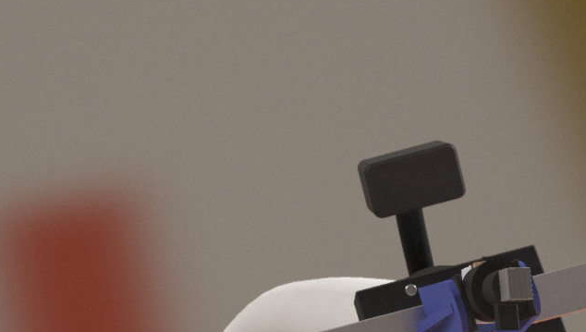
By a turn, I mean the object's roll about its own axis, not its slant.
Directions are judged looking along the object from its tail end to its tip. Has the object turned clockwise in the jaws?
No

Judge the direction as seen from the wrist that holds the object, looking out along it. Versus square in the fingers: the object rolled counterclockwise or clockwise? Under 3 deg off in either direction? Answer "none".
Counterclockwise

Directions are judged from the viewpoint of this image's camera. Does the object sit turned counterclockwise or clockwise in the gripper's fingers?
Clockwise
